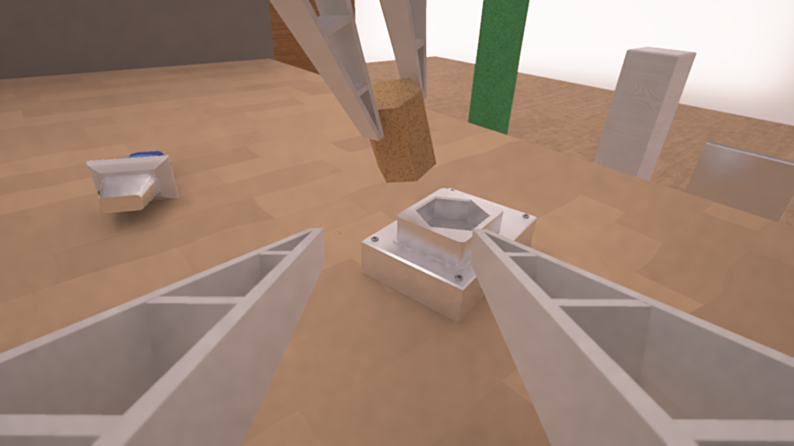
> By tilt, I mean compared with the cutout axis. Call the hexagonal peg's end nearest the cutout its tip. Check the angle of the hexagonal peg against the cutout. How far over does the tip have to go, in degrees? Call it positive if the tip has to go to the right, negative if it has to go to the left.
-13.5°
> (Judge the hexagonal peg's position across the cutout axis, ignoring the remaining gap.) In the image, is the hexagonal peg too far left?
Yes
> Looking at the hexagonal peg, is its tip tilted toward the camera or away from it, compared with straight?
away
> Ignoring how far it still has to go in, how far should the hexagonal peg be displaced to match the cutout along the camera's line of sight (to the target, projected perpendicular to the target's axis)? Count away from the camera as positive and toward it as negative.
-19.1 mm
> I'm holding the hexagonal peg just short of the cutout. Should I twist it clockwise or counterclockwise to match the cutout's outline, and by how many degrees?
Counterclockwise, 5.5 degrees.
